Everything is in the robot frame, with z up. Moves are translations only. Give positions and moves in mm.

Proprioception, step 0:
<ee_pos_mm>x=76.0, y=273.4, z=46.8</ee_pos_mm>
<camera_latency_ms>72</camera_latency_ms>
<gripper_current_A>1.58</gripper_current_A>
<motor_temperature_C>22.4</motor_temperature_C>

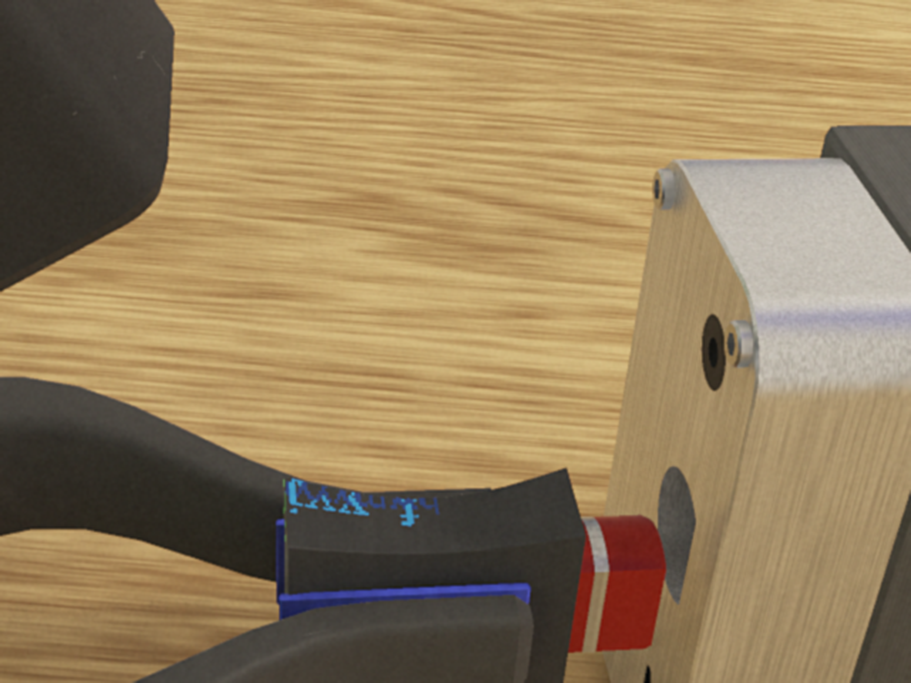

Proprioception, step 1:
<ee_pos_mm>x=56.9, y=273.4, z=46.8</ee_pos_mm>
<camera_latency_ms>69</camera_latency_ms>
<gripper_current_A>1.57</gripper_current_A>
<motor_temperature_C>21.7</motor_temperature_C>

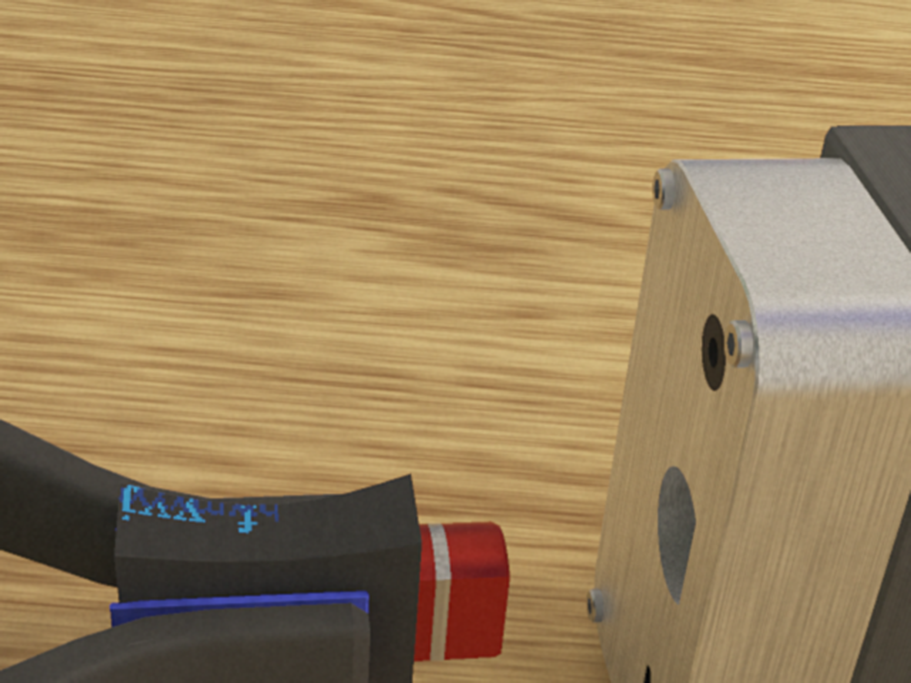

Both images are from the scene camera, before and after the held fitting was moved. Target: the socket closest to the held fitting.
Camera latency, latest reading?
69 ms
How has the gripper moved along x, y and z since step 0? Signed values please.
x=-19.1, y=0.0, z=0.0
